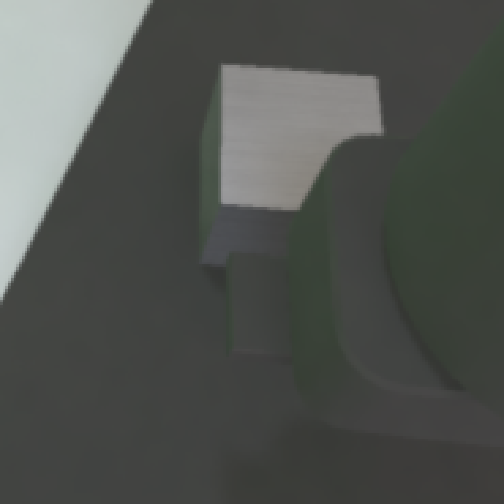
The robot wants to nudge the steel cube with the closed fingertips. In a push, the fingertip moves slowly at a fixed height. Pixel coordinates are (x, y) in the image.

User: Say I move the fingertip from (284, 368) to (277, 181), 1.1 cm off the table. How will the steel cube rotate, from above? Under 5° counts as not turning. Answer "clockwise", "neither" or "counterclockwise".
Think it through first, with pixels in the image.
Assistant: In the image, it goes mostly up.
The center of mass is at (284, 173). Projected to the push's height, it's at (277, 188).
The push's line passes through the center of mass.
Pushing up, through the center of mass, slides it with almost no turn.
Answer: neither
